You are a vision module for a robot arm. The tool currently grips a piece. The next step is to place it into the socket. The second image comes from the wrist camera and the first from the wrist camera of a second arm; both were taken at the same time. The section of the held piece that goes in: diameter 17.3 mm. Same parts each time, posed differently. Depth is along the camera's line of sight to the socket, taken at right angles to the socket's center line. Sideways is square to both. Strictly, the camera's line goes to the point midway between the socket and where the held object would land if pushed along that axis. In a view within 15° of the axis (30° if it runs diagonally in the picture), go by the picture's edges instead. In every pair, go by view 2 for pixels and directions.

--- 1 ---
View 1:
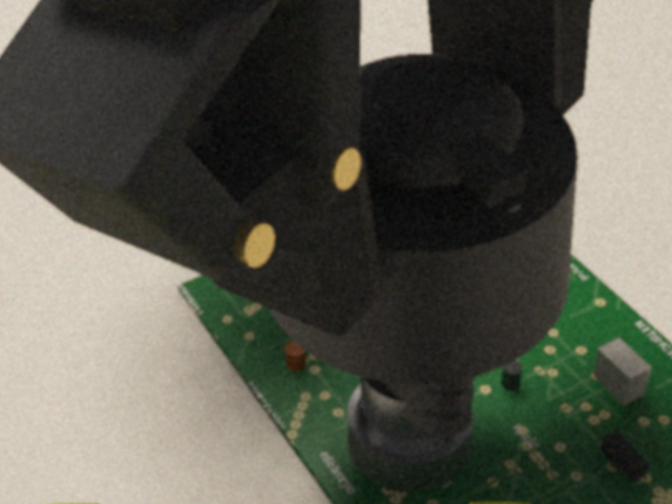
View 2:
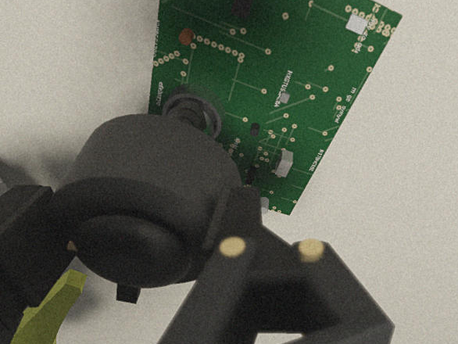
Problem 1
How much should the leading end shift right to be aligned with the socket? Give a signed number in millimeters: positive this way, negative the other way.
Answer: -0.1

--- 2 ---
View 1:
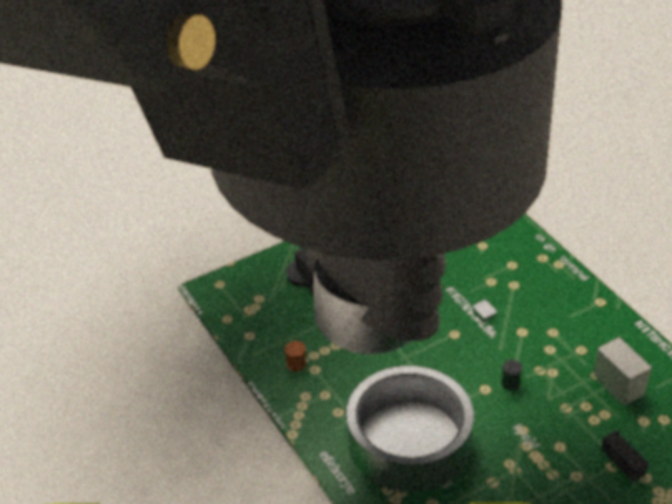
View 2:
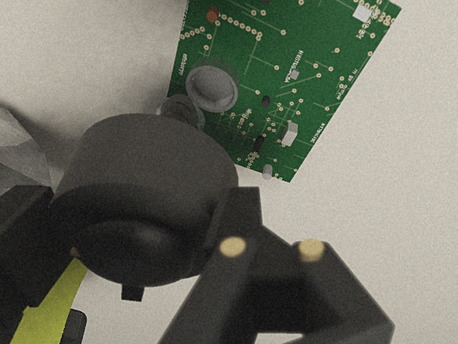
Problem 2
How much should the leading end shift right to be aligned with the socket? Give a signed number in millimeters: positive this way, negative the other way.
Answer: +7.1

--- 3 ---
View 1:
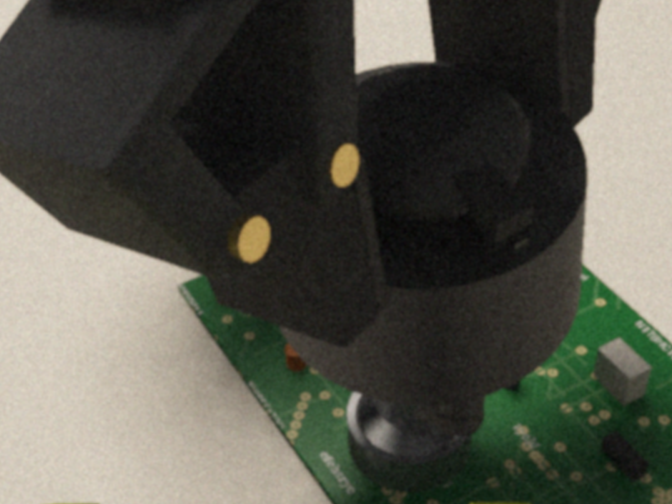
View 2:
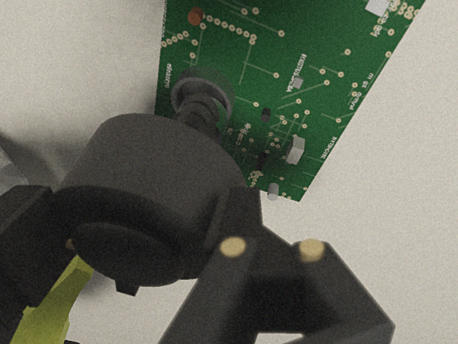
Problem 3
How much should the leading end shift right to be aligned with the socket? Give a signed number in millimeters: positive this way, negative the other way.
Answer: -2.6

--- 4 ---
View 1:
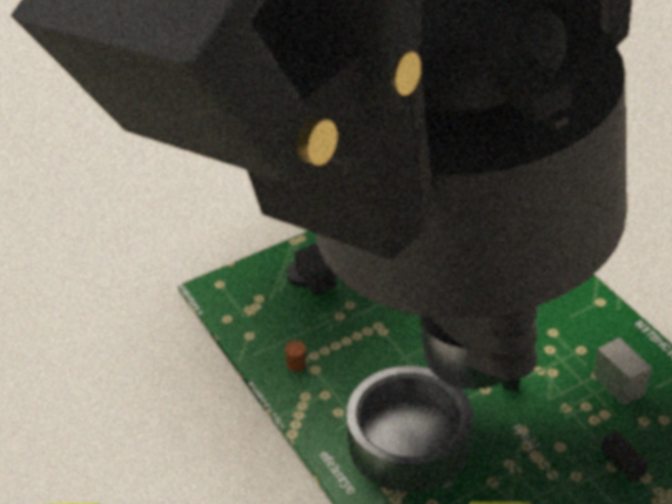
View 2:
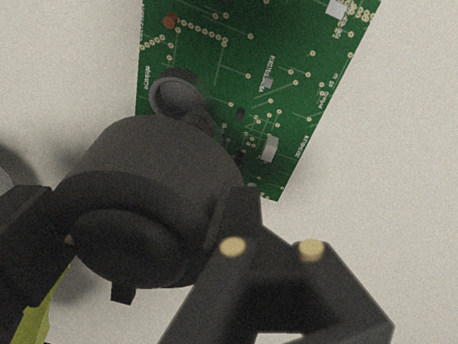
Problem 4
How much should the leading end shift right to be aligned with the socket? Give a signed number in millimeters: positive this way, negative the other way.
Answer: -11.8

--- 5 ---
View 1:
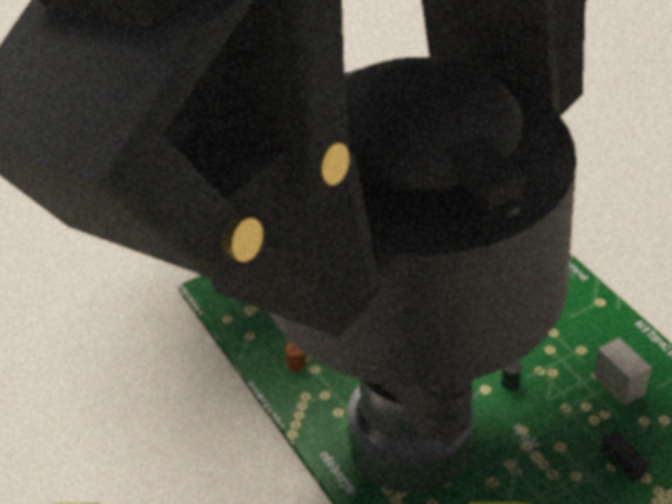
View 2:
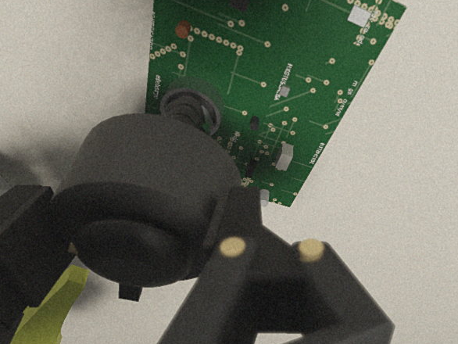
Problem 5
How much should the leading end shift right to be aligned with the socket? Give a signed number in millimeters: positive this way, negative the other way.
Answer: 0.0

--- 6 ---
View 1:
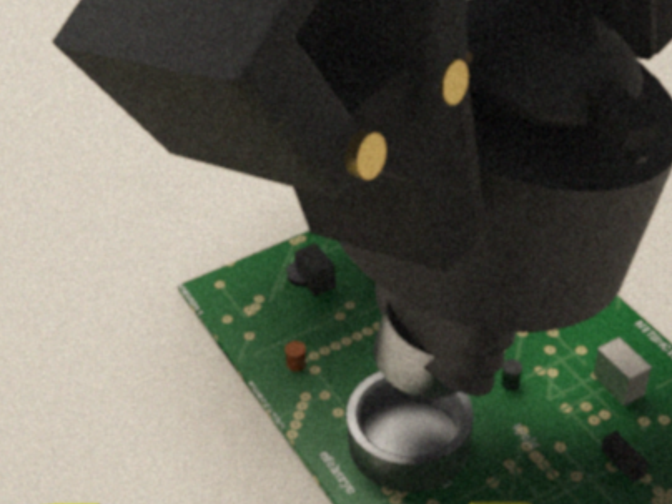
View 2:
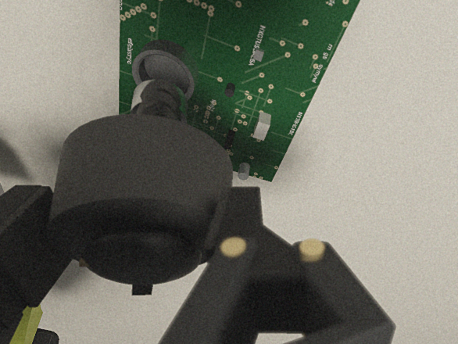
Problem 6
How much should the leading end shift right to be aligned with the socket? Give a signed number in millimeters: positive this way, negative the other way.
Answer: -2.3
